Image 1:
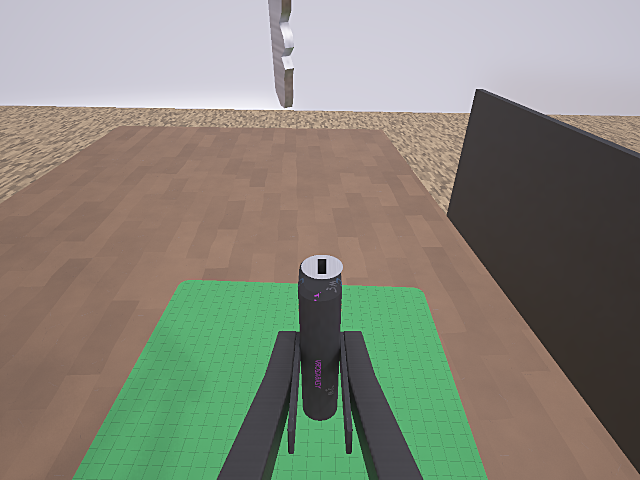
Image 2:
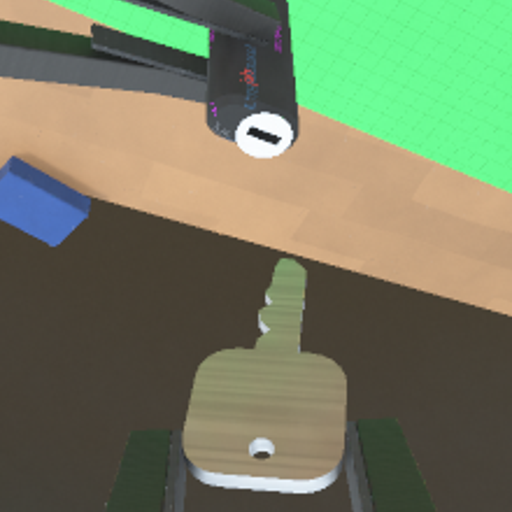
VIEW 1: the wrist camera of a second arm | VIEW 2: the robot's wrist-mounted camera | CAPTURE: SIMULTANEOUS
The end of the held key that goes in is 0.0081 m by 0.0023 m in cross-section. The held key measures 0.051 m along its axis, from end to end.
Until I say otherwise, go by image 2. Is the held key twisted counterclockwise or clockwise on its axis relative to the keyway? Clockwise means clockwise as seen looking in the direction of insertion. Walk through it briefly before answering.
Across its tip, its midline runs from [280, 262] to [293, 263]
Matched to the keyway, that would run from [281, 260] to [292, 265]
So it's rolled about 28° counterclockwise
Answer: counterclockwise
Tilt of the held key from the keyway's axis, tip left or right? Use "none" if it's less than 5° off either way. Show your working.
Tip at [287, 263]
50 mm back along its center line: [258, 480]
If it were straight, that would be at [301, 495]
The difference has a component of 42.1 px left
At about 6.44 px/mm, that's 42.1 / 6.44 = 6.5 mm
Its tail end leans asin(6.5 / 50) = 7° that way, so its tip points right
Answer: right
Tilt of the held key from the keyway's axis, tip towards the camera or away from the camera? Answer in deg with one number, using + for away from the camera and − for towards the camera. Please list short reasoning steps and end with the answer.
If it were straight, the held key would be seen about 47° from end-on
It's seen about 42° from end-on
Its tail end leans 47 - 42 = 5° towards the camera, so its tip points away from the camera
Answer: +5
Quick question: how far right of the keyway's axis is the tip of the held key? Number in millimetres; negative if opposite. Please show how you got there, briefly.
Tip at [287, 263], keyway at [264, 135]
Gap along the axis ≈ 52.4 mm
Pushed straight in, it lands at [277, 106]
Its miss has a component of 14.6 px right
Scale that way ≈ 4.05 px/mm
Offset = 14.6 / 4.05 = 3.6 mm
Answer: +3.6
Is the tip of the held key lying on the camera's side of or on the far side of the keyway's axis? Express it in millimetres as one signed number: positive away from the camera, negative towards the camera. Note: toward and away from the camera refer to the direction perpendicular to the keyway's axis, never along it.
-8.8
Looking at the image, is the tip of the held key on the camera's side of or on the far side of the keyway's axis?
camera's side
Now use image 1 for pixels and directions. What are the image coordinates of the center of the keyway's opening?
[322, 266]
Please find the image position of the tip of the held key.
[286, 106]
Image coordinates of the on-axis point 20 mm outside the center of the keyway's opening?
[322, 213]
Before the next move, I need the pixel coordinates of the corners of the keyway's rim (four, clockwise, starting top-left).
[317, 259], [326, 259], [326, 274], [317, 274]
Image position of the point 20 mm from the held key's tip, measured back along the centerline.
[280, 18]
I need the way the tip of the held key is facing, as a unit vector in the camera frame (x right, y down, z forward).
[0.01, 0.76, 0.65]
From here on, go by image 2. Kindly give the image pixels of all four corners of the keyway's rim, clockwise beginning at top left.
[250, 125], [282, 137], [276, 145], [245, 134]
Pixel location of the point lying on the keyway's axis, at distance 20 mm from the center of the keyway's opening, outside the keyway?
[266, 188]
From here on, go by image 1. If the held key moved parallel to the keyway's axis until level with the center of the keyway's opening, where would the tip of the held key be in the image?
[293, 268]
